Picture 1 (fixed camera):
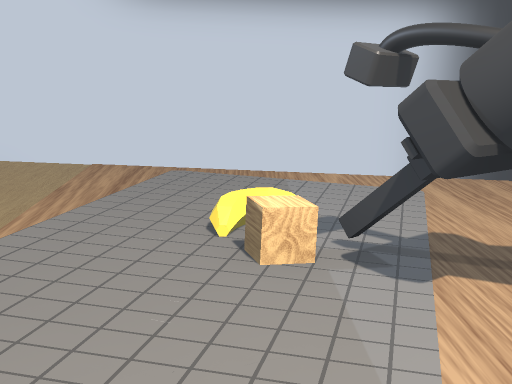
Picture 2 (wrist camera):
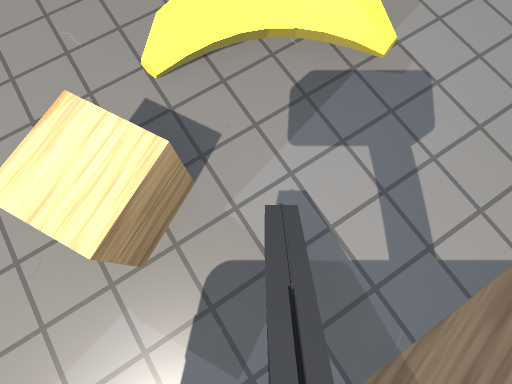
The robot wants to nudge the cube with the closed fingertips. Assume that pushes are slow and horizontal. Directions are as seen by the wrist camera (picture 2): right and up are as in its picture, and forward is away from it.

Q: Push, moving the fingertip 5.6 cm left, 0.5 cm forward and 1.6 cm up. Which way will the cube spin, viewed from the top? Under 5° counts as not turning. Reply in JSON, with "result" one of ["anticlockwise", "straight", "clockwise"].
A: {"result": "anticlockwise"}
